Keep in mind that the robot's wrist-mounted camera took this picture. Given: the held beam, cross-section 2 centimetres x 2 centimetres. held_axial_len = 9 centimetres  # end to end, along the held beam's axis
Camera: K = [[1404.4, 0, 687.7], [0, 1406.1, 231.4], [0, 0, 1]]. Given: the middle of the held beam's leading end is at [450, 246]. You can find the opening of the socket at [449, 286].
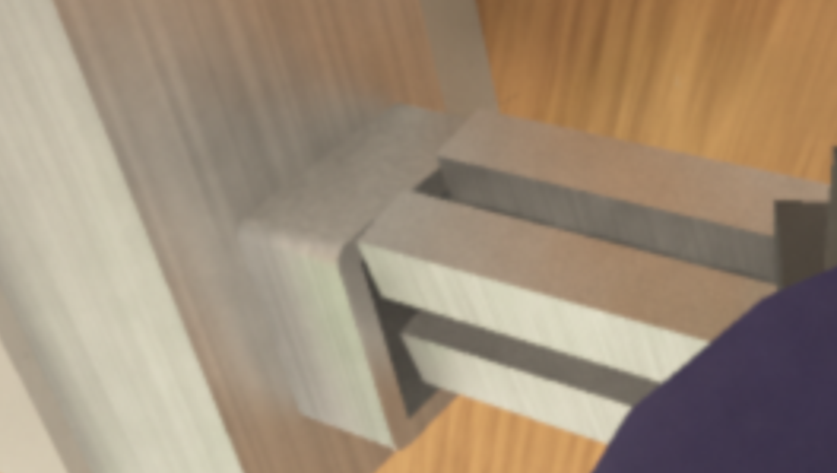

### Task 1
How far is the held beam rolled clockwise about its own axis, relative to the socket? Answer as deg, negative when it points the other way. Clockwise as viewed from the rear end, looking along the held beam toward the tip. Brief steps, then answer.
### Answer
Across its tip, its midline runs from [391, 314] to [505, 182]
Matched to the socket, that would run from [386, 302] to [509, 194]
So it's rolled about 9° anticlockwise
Answer: -9
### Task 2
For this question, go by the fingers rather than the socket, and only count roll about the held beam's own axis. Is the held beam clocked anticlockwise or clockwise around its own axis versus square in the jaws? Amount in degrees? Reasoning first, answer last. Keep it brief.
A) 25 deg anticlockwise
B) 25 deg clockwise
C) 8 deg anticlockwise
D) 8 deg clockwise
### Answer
Across its tip, its midline runs from [391, 314] to [505, 182]
Square in the fingers, that would run from [382, 277] to [511, 218]
So it's rolled about 25° anticlockwise
Answer: A
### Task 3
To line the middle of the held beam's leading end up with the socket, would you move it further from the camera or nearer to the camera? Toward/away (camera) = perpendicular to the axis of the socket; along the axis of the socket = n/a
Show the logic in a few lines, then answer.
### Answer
Tip at [450, 246], socket at [449, 286]
Gap along the axis ≈ 1.8 mm
Pushed straight in, it lands at [436, 242]
Its miss has a component of 24.4 px nearer to the camera
Scale that way ≈ 5.95 px/mm
Offset = 24.4 / 5.95 = 4.1 mm
Answer: Further
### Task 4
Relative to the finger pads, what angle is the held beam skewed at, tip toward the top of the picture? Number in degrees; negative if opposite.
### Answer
0
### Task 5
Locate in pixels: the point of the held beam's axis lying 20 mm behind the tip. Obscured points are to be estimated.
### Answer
[615, 291]
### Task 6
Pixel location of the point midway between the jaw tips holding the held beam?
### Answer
[816, 349]
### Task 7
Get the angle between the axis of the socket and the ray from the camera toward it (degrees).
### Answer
53
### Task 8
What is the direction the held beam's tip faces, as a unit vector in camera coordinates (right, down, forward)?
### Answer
[-0.86, -0.21, 0.47]
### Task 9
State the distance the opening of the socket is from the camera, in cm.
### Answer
14.9 cm
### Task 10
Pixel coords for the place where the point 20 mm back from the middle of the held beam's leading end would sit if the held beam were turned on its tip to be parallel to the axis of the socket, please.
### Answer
[615, 291]
